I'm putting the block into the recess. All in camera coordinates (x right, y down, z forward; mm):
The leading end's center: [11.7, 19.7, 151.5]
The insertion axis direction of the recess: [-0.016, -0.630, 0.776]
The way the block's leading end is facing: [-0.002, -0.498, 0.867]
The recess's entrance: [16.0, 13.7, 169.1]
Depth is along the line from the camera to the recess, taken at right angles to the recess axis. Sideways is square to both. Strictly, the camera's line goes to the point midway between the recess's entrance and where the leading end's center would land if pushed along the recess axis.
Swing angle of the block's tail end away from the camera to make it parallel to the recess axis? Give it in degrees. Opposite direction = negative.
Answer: 9

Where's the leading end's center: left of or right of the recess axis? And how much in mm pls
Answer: 3.7 mm left

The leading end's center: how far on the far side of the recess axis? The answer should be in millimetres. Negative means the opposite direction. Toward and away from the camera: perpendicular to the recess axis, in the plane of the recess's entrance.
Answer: -6.9
